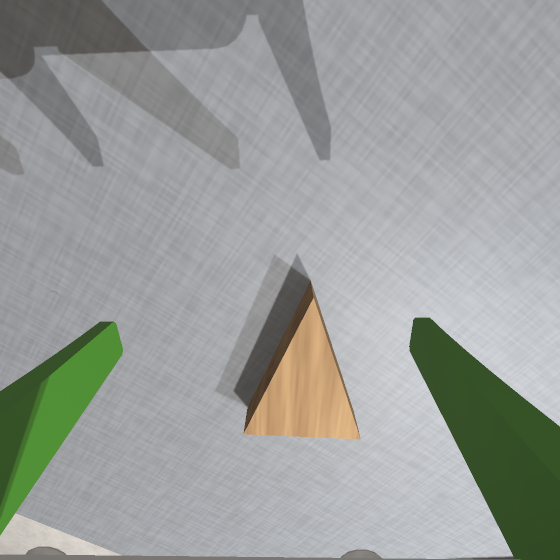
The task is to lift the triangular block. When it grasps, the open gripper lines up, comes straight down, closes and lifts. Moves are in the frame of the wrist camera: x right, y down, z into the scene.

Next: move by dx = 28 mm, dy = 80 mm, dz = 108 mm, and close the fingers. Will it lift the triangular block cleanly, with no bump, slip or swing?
Yes.

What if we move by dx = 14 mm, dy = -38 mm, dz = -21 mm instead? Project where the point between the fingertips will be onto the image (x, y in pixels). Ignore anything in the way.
(306, 220)

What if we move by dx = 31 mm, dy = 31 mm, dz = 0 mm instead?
(348, 419)

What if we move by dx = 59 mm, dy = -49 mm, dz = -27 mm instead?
(468, 177)

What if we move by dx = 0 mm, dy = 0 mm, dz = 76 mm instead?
(269, 313)

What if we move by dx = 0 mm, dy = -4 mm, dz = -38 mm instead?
(255, 346)

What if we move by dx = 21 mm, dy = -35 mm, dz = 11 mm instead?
(316, 242)

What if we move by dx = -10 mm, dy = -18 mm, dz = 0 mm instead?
(236, 284)
